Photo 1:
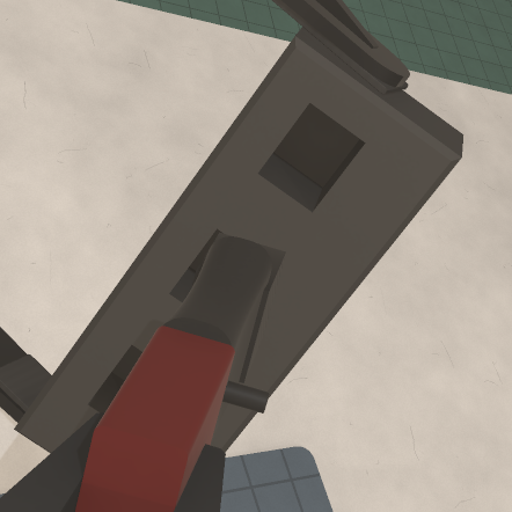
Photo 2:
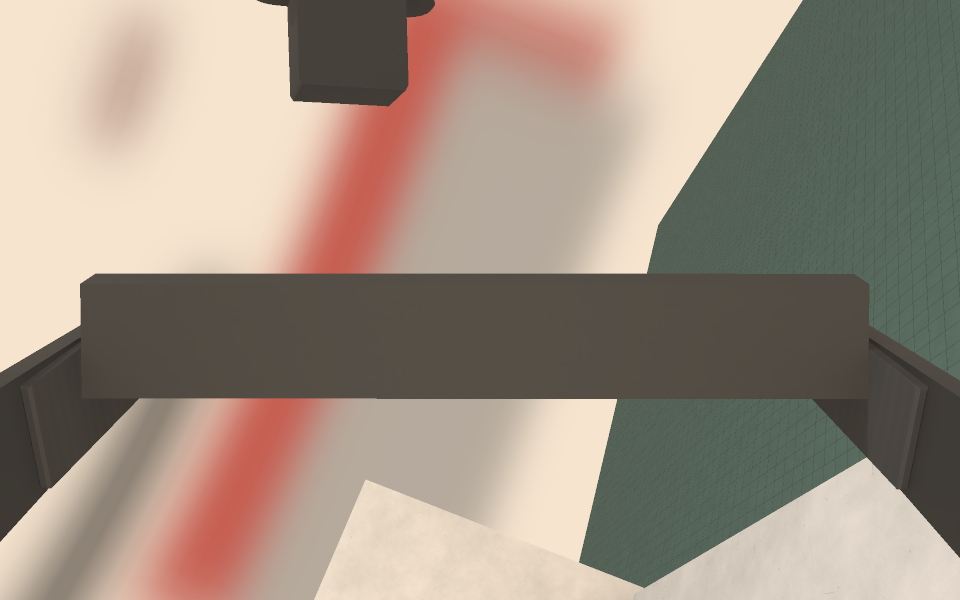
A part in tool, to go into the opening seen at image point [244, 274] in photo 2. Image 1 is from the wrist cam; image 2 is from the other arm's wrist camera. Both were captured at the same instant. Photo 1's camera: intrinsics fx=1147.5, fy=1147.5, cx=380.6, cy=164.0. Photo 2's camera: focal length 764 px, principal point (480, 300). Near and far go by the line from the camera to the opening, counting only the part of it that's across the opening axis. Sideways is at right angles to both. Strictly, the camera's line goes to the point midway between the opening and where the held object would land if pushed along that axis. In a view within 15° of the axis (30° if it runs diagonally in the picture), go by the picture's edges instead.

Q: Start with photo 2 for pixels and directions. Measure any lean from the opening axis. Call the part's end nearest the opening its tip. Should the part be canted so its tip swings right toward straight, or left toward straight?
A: Left
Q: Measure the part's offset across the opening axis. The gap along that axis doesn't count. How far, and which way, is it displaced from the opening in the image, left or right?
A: 15.1 mm right
